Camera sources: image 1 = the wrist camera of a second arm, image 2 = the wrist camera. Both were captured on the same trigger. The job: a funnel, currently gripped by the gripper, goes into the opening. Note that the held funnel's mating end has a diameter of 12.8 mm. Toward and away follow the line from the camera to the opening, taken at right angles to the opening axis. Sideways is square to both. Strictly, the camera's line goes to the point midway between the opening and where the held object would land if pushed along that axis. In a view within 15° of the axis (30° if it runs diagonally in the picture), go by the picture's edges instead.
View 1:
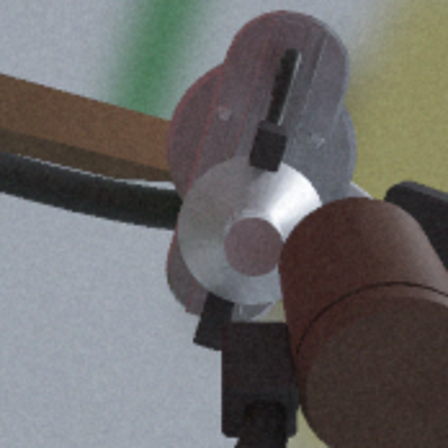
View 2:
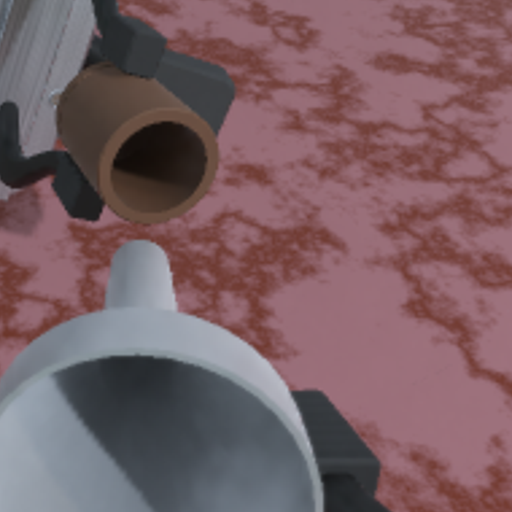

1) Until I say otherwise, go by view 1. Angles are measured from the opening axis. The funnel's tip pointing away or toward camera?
toward
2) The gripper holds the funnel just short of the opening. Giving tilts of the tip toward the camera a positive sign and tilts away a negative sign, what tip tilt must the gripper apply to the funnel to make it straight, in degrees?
-21°
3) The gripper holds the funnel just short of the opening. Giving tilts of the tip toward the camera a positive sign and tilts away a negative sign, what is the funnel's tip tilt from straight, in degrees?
+21°
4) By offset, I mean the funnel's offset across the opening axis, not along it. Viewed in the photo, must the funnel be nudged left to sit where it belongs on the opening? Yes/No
No
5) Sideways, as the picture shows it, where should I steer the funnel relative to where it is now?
Further right
